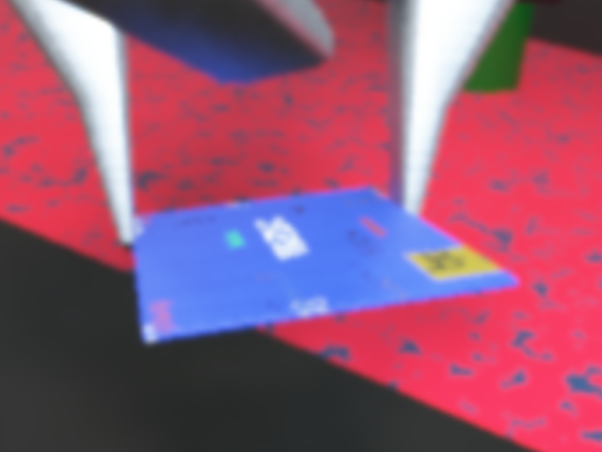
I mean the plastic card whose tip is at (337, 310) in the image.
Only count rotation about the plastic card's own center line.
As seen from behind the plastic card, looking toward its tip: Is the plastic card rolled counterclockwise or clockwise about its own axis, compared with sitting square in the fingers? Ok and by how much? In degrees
7.6 deg clockwise
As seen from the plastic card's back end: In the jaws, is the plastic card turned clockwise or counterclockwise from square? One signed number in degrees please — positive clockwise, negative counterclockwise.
+7.6
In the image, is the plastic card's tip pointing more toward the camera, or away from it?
toward
